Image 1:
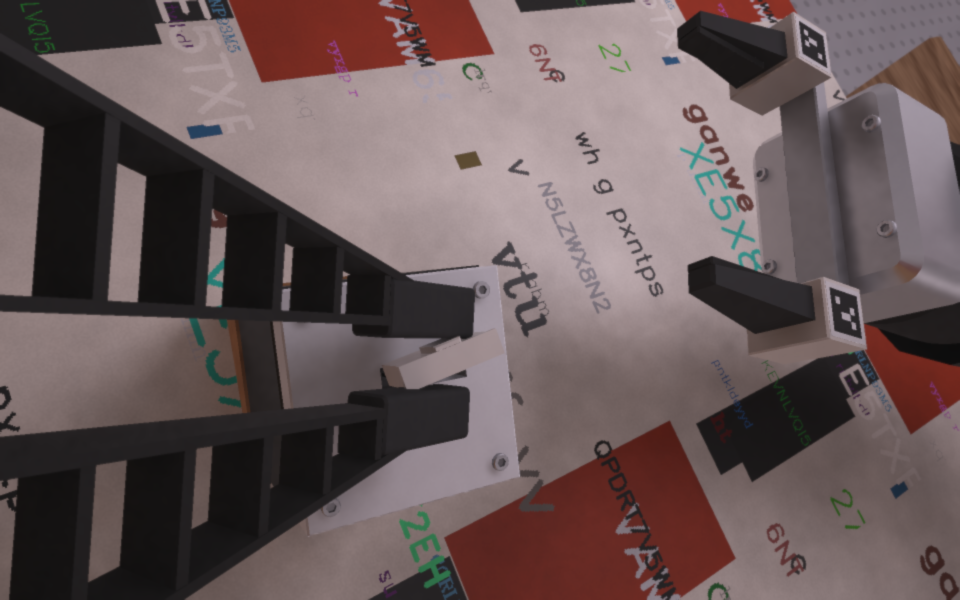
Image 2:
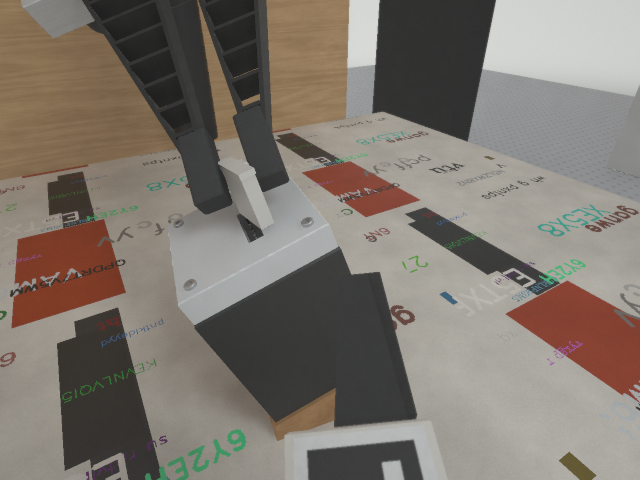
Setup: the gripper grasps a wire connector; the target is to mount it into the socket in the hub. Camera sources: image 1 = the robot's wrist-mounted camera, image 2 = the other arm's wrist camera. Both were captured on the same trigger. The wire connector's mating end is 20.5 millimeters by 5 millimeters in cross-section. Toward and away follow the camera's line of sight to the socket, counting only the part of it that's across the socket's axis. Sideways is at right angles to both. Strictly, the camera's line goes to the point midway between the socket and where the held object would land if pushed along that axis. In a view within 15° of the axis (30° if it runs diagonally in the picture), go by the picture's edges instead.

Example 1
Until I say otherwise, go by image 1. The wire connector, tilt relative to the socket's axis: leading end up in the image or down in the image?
down
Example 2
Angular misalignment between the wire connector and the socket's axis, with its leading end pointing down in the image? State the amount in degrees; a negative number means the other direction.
3
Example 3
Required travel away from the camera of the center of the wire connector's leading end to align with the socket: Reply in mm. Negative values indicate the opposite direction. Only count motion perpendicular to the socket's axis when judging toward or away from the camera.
1.0
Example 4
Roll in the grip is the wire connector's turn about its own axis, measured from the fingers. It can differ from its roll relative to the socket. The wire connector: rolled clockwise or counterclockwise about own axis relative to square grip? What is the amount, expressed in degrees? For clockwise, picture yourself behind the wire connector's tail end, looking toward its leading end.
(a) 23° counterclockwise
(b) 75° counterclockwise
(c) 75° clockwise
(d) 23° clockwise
a
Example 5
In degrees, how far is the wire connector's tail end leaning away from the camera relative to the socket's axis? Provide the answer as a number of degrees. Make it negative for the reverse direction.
-7
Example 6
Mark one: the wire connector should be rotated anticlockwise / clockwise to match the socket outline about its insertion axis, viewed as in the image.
clockwise
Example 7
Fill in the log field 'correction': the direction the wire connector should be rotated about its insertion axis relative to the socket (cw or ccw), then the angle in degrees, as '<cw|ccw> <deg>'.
cw 12
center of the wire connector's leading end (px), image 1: (426, 358)
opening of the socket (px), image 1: (424, 372)
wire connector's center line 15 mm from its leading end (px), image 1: (444, 359)
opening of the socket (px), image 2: (249, 224)
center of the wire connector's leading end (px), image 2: (256, 218)
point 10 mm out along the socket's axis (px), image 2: (236, 202)
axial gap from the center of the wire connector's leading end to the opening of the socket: 1.1 mm
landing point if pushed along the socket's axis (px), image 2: (257, 220)
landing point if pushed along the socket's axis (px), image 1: (424, 358)
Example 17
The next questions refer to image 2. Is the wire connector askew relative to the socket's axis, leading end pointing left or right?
left
